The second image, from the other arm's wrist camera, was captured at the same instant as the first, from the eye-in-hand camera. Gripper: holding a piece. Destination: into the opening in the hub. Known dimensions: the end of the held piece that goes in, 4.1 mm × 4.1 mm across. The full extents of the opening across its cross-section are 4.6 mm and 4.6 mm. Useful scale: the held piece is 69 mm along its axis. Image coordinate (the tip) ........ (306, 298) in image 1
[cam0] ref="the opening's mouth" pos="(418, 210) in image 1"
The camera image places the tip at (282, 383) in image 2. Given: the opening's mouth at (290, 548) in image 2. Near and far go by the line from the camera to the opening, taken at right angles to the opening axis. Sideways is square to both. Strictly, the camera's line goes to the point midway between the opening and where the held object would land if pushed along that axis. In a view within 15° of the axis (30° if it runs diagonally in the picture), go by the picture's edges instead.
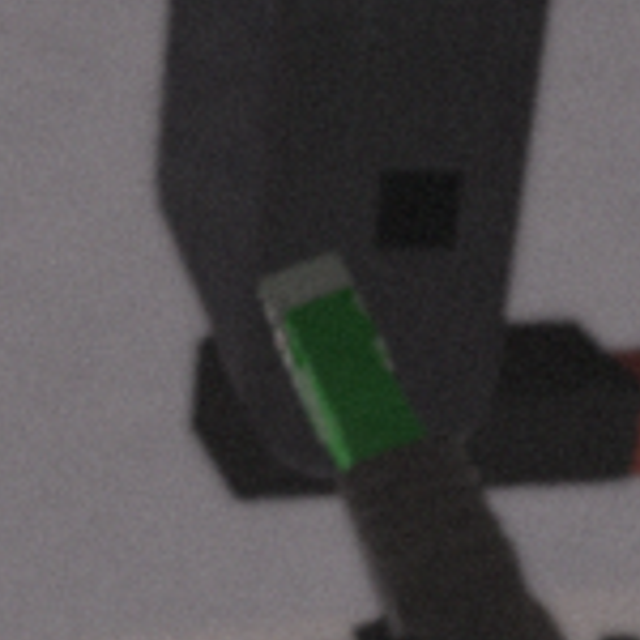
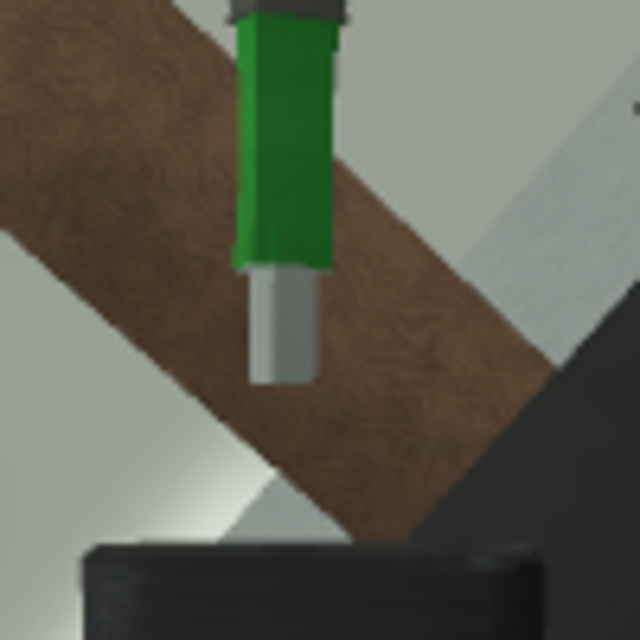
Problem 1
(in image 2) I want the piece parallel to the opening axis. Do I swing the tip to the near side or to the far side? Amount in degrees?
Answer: far side, 1 degree

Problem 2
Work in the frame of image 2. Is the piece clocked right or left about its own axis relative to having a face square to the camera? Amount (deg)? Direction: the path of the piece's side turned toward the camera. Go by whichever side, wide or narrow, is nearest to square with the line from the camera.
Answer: Hard to tell from this view: somewhere between 25 degrees left and 36 degrees right. A closer look or another angle would help.

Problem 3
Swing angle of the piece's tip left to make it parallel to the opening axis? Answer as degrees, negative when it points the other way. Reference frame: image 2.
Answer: 0

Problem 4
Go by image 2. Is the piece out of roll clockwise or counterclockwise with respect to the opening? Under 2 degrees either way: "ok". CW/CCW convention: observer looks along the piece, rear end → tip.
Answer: counterclockwise

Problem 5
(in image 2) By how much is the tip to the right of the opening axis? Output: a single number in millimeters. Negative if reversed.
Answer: -0.9

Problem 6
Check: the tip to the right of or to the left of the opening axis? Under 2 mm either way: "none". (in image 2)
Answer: none

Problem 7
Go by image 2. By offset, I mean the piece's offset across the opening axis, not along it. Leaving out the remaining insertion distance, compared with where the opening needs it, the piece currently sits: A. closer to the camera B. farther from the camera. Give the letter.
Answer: B
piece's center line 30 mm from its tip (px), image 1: (429, 554)
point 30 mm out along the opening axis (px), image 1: (563, 424)
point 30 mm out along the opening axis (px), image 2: (297, 162)
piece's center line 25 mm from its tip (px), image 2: (287, 73)
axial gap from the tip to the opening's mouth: 13.4 mm
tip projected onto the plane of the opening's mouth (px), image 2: (279, 541)
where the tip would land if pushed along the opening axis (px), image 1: (261, 212)
